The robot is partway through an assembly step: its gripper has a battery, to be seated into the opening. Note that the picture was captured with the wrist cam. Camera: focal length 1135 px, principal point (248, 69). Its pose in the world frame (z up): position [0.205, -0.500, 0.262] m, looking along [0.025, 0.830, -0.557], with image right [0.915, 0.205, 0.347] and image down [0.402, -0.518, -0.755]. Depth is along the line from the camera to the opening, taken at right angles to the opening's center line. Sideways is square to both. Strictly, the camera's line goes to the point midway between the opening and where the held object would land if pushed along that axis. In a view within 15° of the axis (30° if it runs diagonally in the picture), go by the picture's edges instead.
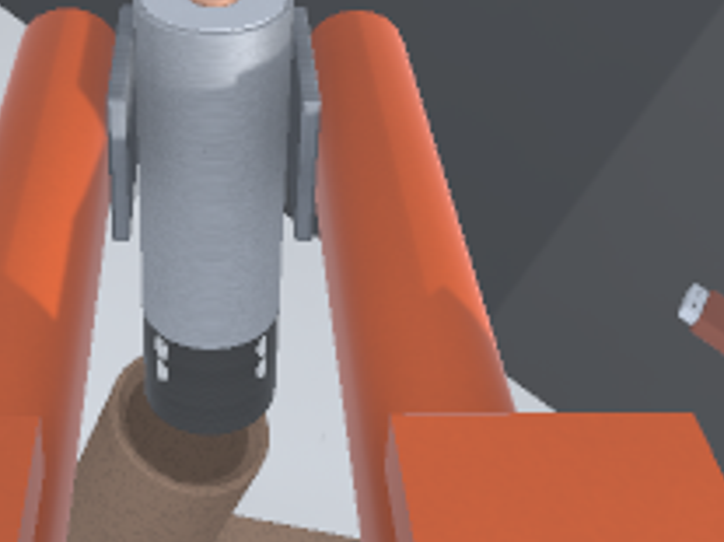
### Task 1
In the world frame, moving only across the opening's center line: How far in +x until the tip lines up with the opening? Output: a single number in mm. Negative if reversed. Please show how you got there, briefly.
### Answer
Move right ≈ -0.3 mm, along [0.99, -0.15, 0.00]
Move away from the camera ≈ 1.2 mm, along [0.15, 0.99, 0.00]
x: -0.3 × 0.99 + 1.2 × 0.15 = -0.1 mm
So: -0.1
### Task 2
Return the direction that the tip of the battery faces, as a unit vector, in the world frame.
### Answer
[0.34, -0.04, -0.94]
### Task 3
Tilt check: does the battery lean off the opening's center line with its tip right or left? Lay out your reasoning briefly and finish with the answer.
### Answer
Tip at (210, 386)
50 mm back along its center line: (212, 125)
If it were straight, that would be at (330, 166)
The difference has a component of 123.9 px left
At about 7.25 px/mm, that's 123.9 / 7.25 = 17.1 mm
Its top leans asin(17.1 / 50) = 20° that way, so its tip points right
So: right
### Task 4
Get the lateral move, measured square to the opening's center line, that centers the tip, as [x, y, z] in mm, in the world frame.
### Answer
[-0.1, 1.3, 0.0]
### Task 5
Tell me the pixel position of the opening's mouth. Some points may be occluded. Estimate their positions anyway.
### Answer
(191, 416)
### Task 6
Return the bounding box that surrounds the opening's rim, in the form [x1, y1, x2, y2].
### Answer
[129, 363, 251, 474]
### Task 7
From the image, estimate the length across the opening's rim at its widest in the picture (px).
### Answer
130 px
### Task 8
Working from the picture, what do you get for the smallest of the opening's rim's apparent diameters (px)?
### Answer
103 px
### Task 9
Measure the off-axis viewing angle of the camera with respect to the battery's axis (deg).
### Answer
44 deg
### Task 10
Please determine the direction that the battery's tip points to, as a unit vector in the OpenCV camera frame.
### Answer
[-0.02, 0.87, 0.50]
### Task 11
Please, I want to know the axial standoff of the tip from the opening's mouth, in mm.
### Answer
10.1 mm
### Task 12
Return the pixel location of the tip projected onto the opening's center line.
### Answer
(211, 380)
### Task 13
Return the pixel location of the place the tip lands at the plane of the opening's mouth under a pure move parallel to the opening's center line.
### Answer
(190, 422)
